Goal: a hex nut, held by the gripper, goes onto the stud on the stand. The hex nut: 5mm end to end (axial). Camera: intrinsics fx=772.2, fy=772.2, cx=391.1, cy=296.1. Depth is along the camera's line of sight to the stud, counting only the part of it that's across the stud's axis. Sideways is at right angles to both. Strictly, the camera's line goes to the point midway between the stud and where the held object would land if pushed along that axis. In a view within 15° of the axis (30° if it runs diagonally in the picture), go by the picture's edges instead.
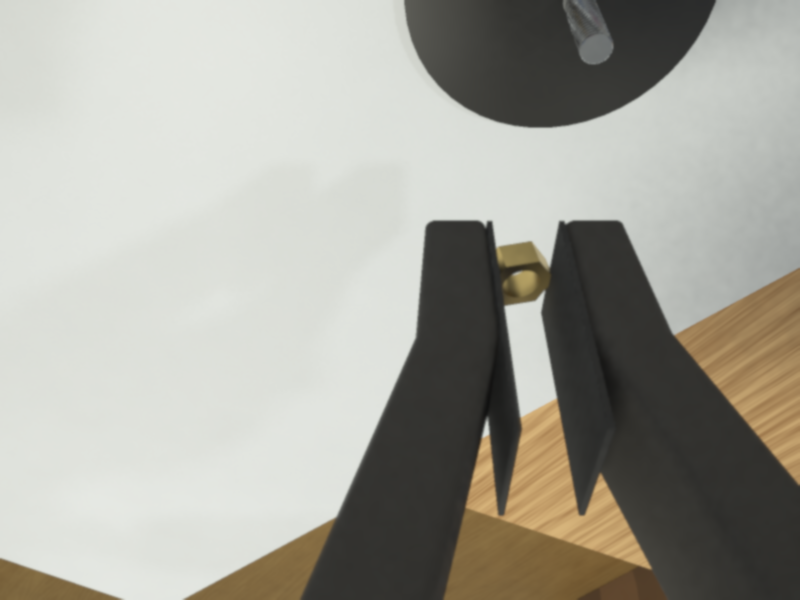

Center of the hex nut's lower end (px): (513, 262)
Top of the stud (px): (596, 49)
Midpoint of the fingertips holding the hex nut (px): (517, 268)
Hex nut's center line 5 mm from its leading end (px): (521, 284)
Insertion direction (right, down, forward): [0.00, -0.71, 0.70]
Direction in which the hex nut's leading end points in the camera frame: [-0.16, -0.73, 0.67]
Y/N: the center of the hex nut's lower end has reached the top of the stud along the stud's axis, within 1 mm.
No
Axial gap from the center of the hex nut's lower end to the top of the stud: 32 mm
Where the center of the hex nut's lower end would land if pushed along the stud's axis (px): (495, 153)
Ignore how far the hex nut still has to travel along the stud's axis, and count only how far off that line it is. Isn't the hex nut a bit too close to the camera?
No
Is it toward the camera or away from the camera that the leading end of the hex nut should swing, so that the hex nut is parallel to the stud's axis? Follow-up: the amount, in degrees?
5° away
